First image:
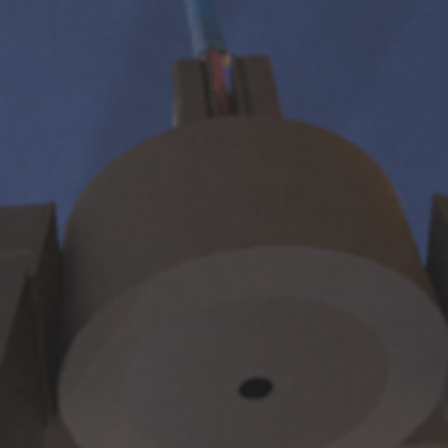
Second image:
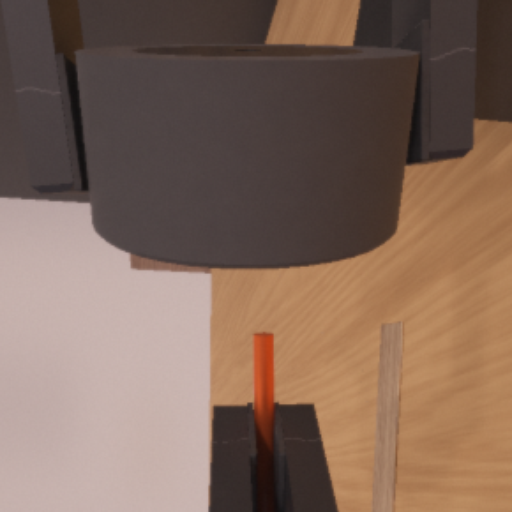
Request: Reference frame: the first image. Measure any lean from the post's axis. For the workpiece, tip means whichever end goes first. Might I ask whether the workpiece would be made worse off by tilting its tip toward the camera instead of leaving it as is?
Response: Yes
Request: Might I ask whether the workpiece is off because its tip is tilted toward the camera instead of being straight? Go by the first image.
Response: Yes
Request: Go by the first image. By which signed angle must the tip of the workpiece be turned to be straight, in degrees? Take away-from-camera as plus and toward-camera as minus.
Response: +13°
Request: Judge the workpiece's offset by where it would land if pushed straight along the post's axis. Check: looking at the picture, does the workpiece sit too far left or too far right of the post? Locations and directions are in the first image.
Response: Too far left
